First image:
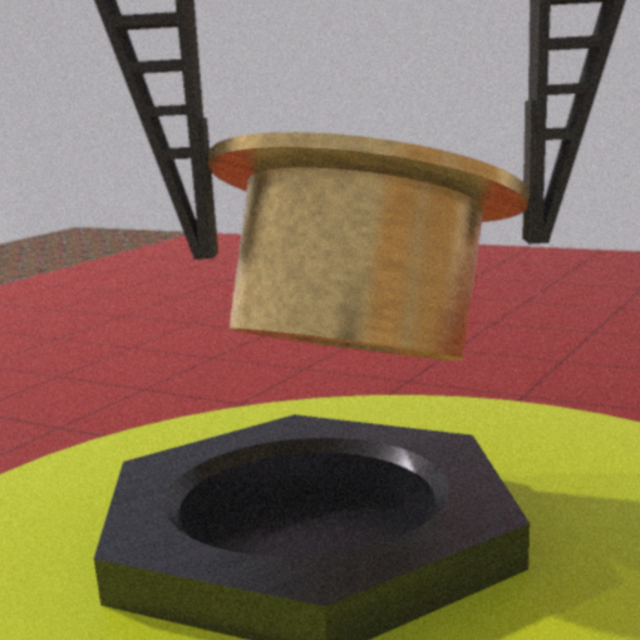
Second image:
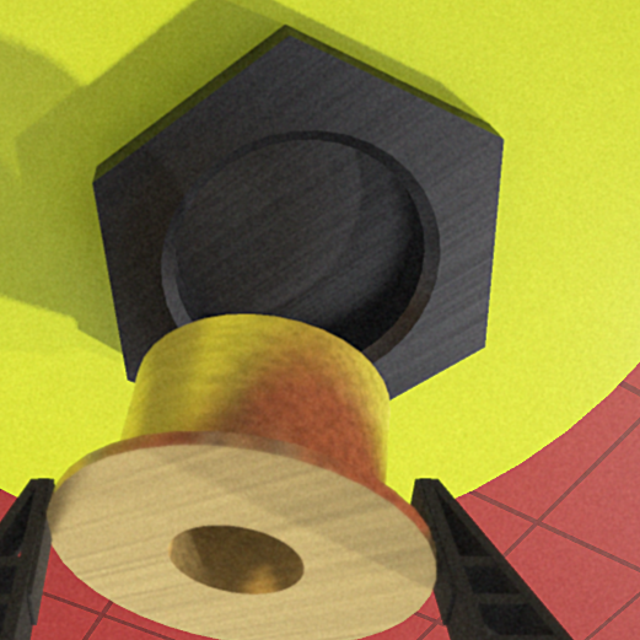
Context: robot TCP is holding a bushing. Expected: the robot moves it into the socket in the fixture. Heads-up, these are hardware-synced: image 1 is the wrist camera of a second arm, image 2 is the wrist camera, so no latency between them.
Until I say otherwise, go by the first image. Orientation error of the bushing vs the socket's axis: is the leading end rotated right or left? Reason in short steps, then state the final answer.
Leading end at (345, 344)
20 mm back along its center line: (362, 219)
If it were straight, that would be at (340, 218)
The difference has a component of 23.5 px right
At about 6.41 px/mm, that's 23.5 / 6.41 = 3.7 mm
Its rear end leans asin(3.7 / 20) = 11° that way, so its leading end points left
=> Left

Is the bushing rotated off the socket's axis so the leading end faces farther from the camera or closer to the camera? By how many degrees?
17 deg closer

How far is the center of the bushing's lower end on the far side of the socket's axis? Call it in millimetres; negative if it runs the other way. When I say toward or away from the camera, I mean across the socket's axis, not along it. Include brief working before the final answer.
The first image: leading end at (345, 344), socket at (306, 489)
The second image: leading end at (260, 404), socket at (300, 269)
Let g be the gap along the axis, d the offset away from the first image's camera, and s the offset to the right in the first image
s ≈ 7.4 mm
In the first image it looks 22.7 mm out along the axis: 0.91 g + 0.41 d - 0.01 s = 22.7
In the second image it looks 17.7 mm out along the axis: 0.44 g + 0.87 d - 0.21 s = 17.7
Solving: g = 19.5 mm, d = 12.3 mm
=> 12.3

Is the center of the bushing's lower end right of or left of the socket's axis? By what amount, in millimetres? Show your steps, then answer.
Leading end at (345, 344), socket at (306, 489)
Gap along the axis ≈ 19.4 mm
Pushed straight in, it lands at (350, 456)
Its miss has a component of 45.9 px right
Scale that way ≈ 6.19 px/mm
Offset = 45.9 / 6.19 = 7.4 mm
=> 7.4 mm right
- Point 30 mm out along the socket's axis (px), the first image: (294, 299)
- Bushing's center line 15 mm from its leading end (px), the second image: (247, 487)
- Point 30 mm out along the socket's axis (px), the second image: (323, 368)
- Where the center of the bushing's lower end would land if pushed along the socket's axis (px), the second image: (253, 339)
